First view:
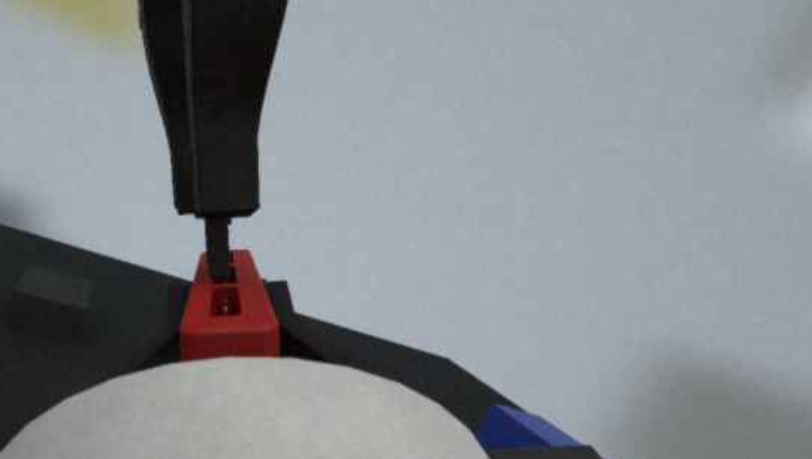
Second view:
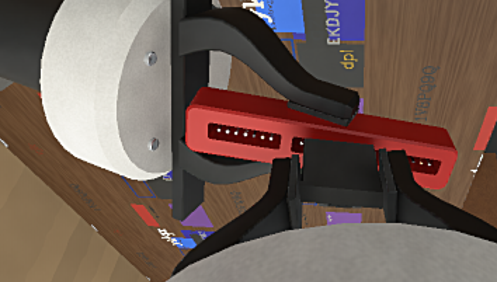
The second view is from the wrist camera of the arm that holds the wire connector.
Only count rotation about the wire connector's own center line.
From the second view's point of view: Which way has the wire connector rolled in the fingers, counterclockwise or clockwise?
Clockwise
